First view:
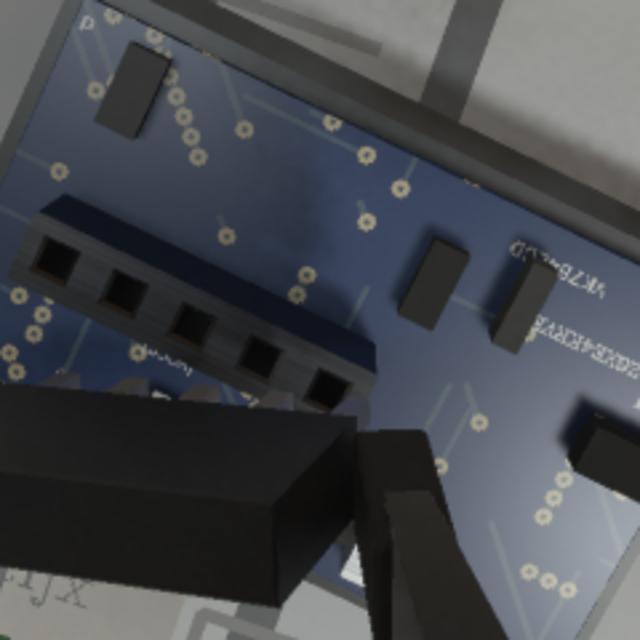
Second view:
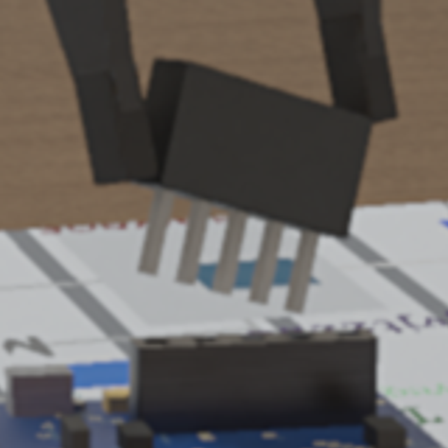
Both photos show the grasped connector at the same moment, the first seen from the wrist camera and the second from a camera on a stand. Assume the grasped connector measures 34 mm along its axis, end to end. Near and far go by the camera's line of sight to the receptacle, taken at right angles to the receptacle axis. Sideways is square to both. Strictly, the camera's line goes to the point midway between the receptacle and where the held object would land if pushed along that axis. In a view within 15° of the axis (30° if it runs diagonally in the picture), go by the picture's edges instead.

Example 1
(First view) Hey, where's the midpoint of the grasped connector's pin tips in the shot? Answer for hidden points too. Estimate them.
(208, 396)
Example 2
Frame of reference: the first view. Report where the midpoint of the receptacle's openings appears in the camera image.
(191, 327)
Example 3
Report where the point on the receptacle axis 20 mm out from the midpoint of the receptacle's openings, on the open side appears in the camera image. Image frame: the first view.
(168, 375)
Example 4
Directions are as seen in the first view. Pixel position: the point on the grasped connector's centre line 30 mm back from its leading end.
(65, 506)
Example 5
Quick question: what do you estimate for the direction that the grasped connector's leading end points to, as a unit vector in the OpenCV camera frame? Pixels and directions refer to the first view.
[0.37, -0.24, 0.90]
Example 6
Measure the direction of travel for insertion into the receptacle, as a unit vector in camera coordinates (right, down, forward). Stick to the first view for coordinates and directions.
[0.06, -0.19, 0.98]
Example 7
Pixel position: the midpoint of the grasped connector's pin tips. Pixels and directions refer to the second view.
(221, 294)
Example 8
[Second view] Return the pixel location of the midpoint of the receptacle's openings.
(254, 337)
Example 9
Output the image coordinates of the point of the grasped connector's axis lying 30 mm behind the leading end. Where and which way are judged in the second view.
(260, 113)
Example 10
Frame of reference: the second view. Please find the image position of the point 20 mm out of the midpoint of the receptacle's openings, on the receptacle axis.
(254, 215)
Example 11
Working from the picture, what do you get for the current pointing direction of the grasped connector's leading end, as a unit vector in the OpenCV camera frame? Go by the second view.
[-0.21, 0.98, 0.03]
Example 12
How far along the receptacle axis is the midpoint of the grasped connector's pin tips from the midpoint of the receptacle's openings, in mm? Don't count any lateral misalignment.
6.5 mm
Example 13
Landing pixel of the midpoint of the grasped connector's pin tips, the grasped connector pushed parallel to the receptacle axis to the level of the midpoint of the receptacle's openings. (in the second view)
(221, 333)
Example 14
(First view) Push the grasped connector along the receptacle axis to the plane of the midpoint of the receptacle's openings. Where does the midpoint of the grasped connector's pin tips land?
(214, 379)
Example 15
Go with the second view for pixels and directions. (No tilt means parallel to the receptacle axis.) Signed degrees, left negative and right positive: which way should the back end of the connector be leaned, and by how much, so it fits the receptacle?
-12.0°
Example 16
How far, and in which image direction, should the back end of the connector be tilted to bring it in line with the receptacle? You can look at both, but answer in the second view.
12.0° to the left
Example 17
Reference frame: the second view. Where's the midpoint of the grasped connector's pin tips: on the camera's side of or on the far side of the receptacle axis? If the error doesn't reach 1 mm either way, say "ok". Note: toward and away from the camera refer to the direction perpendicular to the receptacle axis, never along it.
Far side
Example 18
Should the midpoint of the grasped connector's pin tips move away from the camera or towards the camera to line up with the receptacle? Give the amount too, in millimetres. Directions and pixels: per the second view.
Towards, 3.0 mm
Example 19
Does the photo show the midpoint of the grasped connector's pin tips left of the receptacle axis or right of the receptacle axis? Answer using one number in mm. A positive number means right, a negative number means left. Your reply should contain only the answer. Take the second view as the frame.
-5.4
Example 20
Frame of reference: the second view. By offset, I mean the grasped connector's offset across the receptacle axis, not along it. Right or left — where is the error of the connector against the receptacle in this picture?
Left
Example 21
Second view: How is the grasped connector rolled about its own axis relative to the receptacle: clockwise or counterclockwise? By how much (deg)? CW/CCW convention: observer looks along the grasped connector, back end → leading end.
Counterclockwise, 26.9°
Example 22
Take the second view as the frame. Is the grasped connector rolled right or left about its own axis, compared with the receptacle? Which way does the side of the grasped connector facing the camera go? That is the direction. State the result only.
Right
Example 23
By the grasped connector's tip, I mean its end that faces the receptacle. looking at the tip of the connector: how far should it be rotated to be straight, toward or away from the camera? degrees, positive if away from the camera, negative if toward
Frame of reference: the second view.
+14.0°
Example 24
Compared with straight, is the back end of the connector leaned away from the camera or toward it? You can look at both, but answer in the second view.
Away from the camera
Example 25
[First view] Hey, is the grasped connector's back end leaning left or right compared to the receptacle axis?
Left
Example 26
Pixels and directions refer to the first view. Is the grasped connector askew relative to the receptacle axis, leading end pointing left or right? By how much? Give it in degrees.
Right, 15.3°
